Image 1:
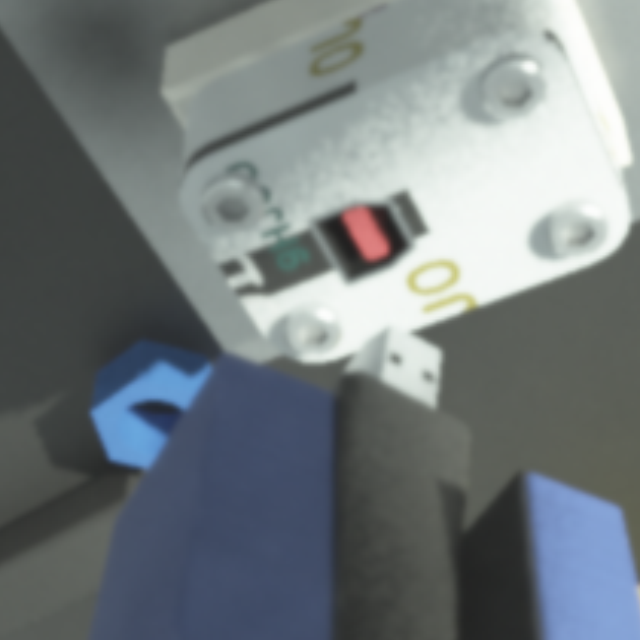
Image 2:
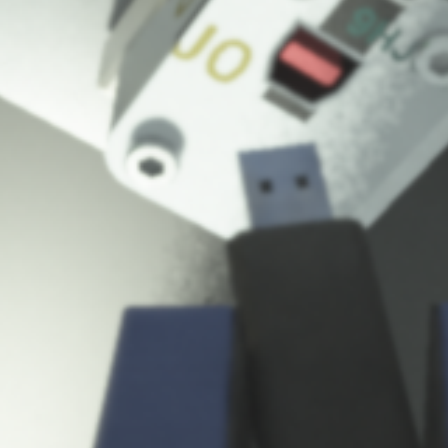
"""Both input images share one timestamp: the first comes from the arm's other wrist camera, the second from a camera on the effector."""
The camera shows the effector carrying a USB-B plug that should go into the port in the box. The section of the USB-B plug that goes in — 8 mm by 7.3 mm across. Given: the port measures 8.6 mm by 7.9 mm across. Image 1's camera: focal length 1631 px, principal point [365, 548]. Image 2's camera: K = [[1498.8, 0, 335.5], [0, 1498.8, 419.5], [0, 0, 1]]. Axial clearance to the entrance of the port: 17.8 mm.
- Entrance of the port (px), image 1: [365, 238]
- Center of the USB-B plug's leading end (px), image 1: [397, 363]
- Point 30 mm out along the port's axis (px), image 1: [372, 437]
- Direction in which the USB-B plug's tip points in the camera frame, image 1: [0.09, -0.62, 0.78]
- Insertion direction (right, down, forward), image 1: [-0.02, -0.73, 0.68]
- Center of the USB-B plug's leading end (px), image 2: [276, 171]
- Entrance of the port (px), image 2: [310, 68]
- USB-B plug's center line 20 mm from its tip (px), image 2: [308, 319]
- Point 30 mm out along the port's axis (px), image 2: [306, 254]
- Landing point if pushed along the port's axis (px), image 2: [281, 66]
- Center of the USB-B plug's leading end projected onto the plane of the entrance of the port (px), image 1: [391, 251]

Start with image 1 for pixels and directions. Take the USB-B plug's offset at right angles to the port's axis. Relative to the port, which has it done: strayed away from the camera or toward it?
away

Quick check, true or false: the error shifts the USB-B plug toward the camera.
False

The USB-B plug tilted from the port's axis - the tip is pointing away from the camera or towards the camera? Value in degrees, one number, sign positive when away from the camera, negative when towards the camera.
9

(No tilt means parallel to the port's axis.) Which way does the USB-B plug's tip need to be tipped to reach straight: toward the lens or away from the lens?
Toward the lens, by 9°.

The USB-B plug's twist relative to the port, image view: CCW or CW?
CCW

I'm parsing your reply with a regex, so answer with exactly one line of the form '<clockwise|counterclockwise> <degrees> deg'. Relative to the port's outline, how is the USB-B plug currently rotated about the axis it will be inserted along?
counterclockwise 36 deg

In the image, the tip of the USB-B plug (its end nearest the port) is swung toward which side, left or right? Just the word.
right

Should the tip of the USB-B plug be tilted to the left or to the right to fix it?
The tip should be tilted to the left.

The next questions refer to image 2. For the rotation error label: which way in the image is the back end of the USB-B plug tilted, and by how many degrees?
Right, 10°
